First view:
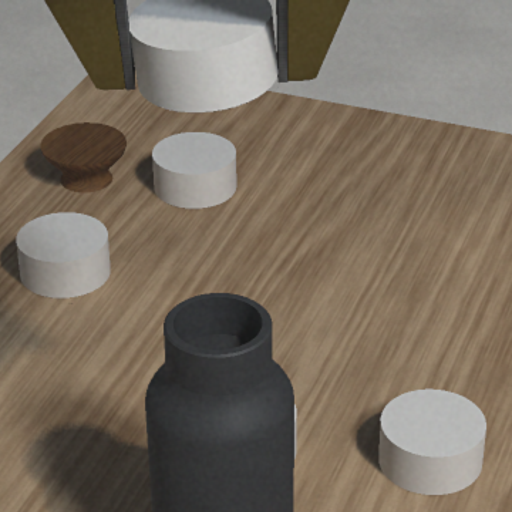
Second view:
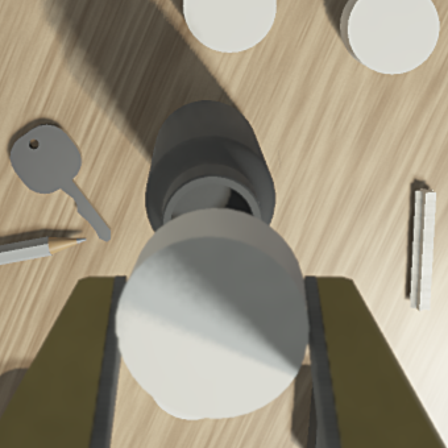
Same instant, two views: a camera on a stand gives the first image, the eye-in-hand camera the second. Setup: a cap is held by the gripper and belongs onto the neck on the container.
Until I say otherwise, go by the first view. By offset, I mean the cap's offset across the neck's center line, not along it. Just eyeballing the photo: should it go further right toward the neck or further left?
It should go further right.
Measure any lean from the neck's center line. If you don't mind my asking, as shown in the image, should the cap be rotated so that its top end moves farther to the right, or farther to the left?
Its top end should move 5° farther to the right.
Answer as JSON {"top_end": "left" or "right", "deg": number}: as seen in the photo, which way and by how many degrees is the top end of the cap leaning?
{"top_end": "left", "deg": 5}
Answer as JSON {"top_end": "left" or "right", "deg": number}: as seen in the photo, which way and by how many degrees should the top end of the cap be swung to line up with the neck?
{"top_end": "right", "deg": 5}
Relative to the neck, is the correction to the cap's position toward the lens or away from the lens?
Toward the lens
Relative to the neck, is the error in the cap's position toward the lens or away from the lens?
Away from the lens
